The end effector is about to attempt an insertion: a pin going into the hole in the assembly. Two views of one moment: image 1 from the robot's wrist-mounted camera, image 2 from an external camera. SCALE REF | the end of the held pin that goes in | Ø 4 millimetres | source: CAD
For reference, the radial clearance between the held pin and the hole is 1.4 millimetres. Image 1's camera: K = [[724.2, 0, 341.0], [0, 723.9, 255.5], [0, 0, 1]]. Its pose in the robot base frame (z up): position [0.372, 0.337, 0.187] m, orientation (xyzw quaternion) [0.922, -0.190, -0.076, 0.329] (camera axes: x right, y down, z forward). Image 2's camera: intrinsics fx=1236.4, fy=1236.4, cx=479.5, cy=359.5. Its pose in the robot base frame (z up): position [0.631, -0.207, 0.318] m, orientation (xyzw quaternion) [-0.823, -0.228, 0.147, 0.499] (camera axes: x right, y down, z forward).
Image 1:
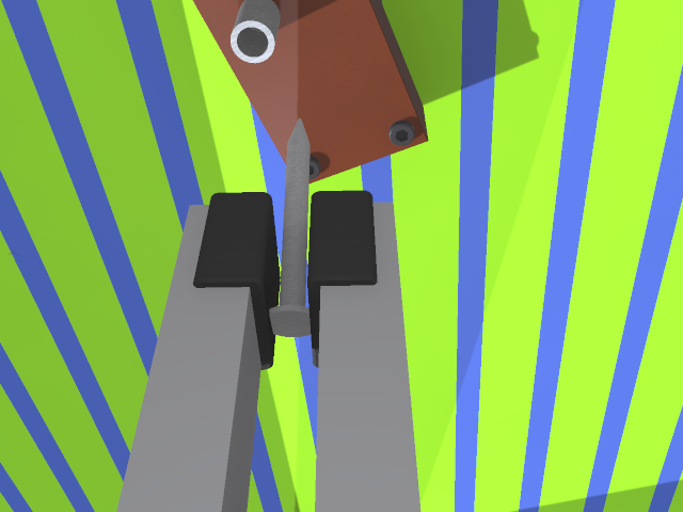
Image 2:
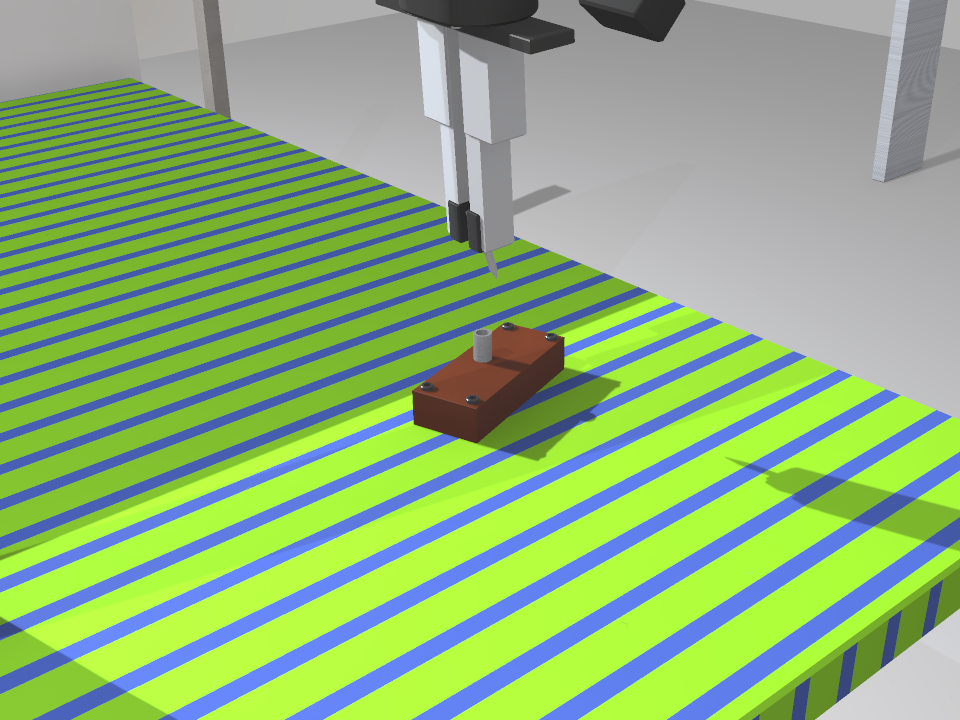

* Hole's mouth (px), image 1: (252, 42)
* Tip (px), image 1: (299, 119)
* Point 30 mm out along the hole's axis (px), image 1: (234, 107)
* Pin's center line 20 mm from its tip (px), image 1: (296, 209)
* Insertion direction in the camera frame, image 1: [0.02, -0.64, 0.77]
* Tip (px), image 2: (496, 278)
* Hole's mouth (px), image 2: (482, 332)
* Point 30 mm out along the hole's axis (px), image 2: (481, 279)
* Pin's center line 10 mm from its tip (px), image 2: (491, 262)
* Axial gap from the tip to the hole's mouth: 35.0 mm
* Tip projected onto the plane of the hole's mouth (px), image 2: (497, 340)
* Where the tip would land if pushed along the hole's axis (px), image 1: (309, 41)
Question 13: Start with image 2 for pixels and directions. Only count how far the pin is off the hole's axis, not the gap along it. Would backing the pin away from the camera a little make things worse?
No
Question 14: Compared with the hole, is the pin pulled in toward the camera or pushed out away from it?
Pulled in
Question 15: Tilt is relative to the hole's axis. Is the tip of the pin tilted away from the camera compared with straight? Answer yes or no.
yes
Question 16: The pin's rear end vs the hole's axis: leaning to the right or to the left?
Left
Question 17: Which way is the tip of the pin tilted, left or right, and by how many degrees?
Right, 14 degrees
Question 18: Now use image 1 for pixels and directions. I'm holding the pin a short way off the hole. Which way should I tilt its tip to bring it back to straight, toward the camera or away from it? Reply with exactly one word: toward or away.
away
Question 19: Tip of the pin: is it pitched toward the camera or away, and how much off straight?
Toward, 18°
